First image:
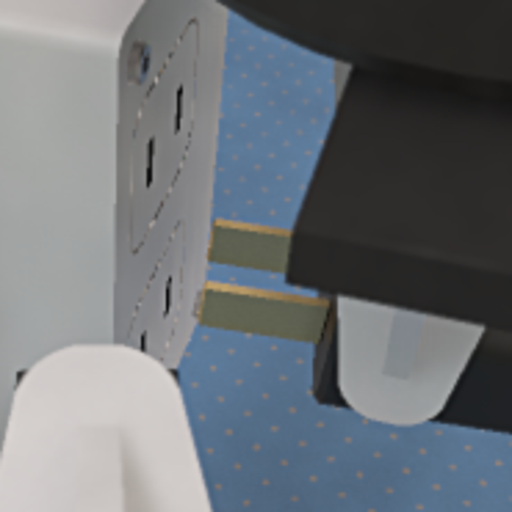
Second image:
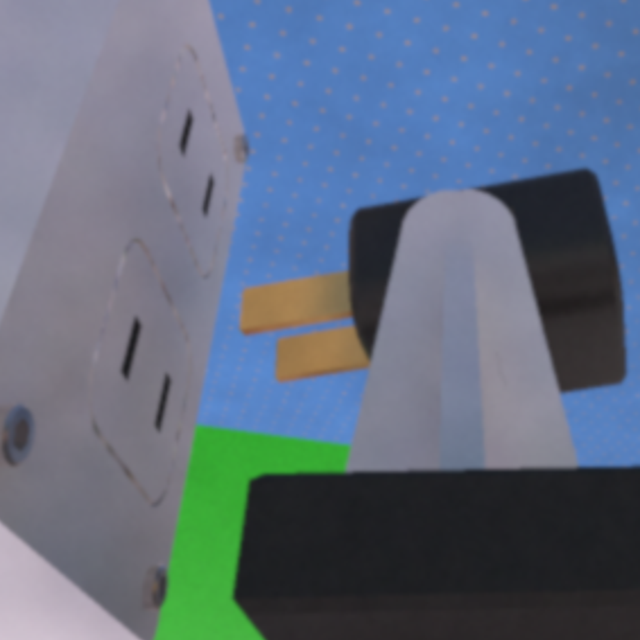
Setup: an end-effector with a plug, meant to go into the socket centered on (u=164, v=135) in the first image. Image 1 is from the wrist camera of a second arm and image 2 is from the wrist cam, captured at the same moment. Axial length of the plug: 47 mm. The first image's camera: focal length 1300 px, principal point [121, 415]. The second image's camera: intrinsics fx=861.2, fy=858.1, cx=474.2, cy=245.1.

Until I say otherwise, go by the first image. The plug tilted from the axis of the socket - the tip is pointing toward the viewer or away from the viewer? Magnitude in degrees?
11 degrees toward
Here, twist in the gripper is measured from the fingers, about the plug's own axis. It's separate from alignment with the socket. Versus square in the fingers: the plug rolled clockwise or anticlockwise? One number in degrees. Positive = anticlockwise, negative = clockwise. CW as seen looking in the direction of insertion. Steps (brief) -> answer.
Across its tip, its midline runs from [201, 288] to [208, 251]
Square in the fingers, that would run from [201, 288] to [208, 252]
So it's rolled about 0°
Final answer: 0
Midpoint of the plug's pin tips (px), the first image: [205, 270]
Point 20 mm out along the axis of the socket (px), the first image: [316, 166]
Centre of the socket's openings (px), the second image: [148, 376]
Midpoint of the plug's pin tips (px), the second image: [259, 337]
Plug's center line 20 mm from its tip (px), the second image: [407, 312]
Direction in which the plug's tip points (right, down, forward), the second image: [-0.98, 0.17, 0.07]
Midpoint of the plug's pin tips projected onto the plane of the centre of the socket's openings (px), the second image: [189, 338]
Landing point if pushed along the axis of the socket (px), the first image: [136, 255]
